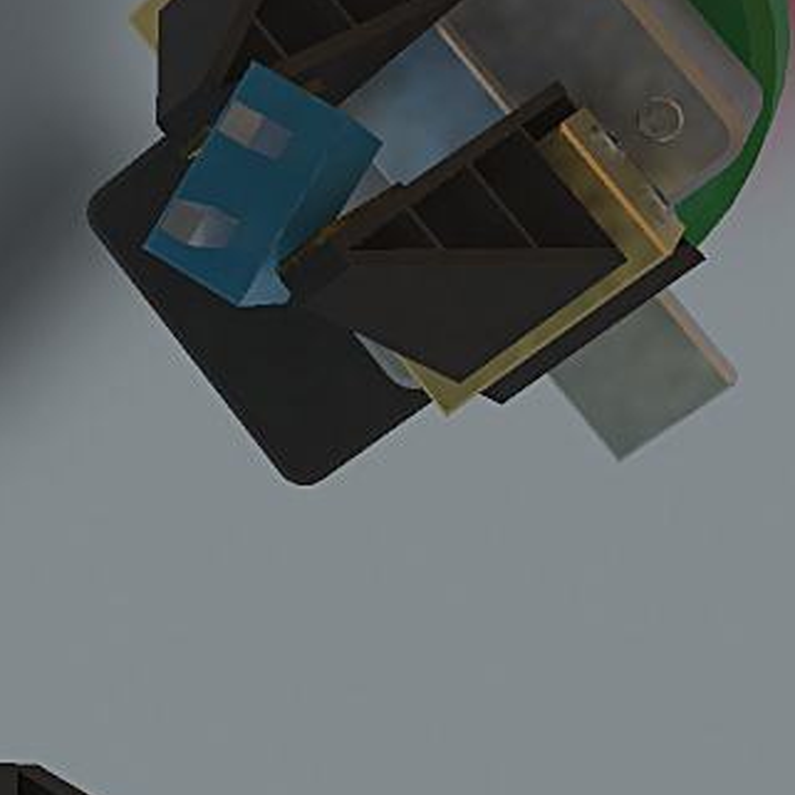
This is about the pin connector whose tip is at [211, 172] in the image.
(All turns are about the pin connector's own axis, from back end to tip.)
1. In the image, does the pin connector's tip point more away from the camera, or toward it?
toward

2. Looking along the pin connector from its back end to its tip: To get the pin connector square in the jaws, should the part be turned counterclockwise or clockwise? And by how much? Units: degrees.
20° counterclockwise

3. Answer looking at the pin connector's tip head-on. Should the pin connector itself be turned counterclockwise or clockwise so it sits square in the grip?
clockwise

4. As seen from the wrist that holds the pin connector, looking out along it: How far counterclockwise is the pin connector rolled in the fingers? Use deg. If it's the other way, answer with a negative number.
-20

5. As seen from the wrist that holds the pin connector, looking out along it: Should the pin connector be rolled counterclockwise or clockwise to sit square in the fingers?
counterclockwise
